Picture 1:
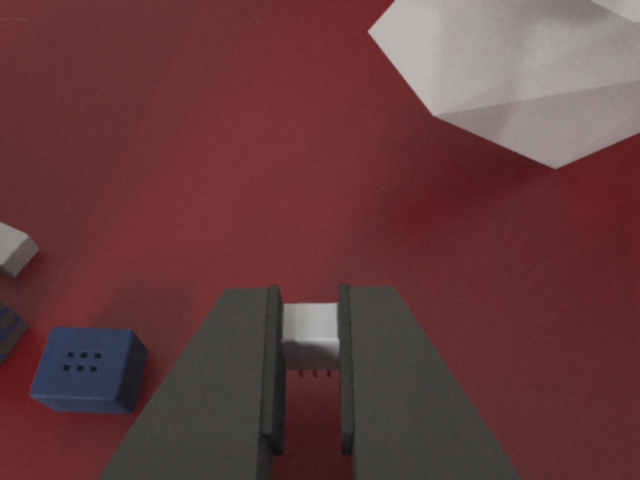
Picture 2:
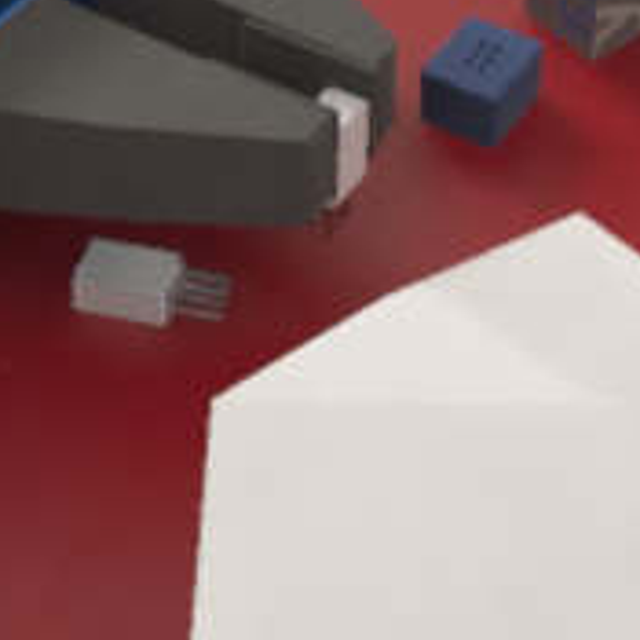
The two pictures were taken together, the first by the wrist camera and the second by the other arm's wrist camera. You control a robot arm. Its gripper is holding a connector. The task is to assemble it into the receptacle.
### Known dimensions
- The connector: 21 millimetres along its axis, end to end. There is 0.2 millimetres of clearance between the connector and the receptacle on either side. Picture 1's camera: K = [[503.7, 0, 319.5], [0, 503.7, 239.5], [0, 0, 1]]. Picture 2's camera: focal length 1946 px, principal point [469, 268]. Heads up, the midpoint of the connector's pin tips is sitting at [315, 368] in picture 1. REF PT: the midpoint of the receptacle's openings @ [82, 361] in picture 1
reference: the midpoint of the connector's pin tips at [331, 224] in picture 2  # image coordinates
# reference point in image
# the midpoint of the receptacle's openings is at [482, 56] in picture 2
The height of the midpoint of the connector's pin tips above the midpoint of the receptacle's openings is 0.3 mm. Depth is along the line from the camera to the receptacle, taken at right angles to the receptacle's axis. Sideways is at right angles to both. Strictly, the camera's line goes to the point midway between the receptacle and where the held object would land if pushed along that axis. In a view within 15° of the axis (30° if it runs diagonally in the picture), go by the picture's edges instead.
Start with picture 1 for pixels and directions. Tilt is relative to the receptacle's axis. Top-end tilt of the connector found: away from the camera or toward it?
The top end is tilted 1.8° away from the camera.
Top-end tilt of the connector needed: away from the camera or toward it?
The top end needs tilting 1.8° toward the camera.
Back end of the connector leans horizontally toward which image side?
Left
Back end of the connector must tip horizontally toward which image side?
Right
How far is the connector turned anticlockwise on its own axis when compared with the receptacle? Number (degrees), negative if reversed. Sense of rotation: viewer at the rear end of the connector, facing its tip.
+2.0
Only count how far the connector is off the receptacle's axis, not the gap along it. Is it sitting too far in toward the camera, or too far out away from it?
Too far in toward the camera
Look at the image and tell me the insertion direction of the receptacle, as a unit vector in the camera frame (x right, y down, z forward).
[-0.01, 0.54, 0.84]
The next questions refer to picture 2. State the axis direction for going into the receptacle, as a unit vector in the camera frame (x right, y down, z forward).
[-0.03, 0.68, 0.73]
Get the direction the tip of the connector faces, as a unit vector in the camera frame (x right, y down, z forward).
[-0.06, 0.70, 0.71]
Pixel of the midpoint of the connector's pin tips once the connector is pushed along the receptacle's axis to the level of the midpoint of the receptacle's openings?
[331, 225]
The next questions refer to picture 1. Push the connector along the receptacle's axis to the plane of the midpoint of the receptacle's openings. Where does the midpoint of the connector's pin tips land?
[315, 368]
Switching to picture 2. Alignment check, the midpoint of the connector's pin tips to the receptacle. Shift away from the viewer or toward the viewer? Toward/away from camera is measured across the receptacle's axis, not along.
away
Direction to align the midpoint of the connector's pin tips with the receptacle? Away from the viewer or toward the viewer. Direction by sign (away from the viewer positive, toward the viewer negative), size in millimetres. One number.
+37
